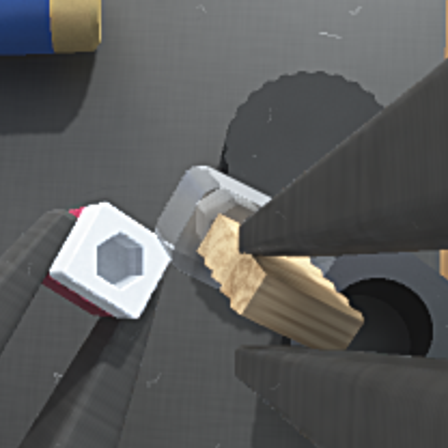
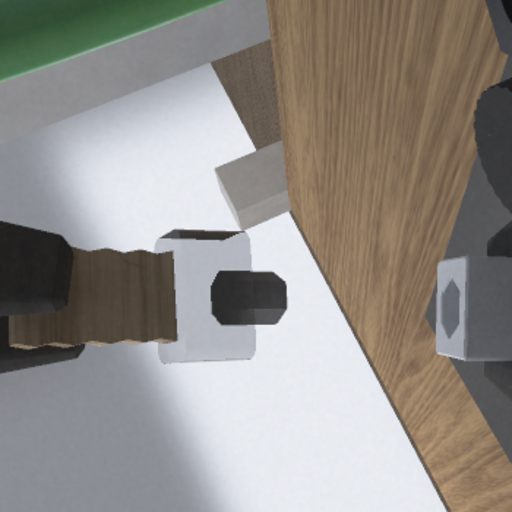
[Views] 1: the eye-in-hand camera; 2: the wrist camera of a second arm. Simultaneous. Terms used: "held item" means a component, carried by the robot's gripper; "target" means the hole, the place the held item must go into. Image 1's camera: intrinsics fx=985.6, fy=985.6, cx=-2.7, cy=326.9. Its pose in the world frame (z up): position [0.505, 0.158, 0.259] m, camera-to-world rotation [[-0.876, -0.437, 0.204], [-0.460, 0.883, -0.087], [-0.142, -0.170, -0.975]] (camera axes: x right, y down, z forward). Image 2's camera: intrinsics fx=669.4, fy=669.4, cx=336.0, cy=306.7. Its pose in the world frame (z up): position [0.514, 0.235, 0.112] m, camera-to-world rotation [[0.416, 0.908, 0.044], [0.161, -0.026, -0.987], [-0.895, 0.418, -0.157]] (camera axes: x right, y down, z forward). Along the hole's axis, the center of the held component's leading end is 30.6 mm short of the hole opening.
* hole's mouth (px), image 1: (120, 261)
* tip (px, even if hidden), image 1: (221, 214)
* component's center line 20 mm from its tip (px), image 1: (252, 253)
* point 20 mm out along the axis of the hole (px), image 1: (164, 258)
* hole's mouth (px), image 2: (449, 307)
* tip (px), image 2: (276, 297)
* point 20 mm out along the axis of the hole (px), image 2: (340, 304)
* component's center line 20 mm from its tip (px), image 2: (171, 297)
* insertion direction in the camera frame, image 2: [0.99, 0.02, 0.16]
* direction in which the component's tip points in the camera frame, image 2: [0.83, -0.01, 0.56]
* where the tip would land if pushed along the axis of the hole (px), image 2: (435, 302)
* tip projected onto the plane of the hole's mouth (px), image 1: (145, 226)
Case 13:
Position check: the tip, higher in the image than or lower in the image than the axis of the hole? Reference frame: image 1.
higher
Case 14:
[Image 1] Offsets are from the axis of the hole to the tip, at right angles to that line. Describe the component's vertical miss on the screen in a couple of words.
Too far up
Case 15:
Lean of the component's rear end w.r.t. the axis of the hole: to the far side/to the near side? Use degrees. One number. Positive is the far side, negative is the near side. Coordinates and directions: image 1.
-16.7
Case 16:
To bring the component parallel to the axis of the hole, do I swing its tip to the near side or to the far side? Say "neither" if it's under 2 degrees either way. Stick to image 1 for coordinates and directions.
near side
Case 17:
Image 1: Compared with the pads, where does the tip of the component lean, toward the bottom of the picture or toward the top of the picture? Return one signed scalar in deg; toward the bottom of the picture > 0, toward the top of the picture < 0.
-20.8
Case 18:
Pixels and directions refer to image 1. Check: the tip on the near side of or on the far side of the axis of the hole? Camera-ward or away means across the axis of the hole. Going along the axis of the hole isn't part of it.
far side
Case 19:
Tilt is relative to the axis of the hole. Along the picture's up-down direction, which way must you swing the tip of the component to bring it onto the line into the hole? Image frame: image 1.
Downward
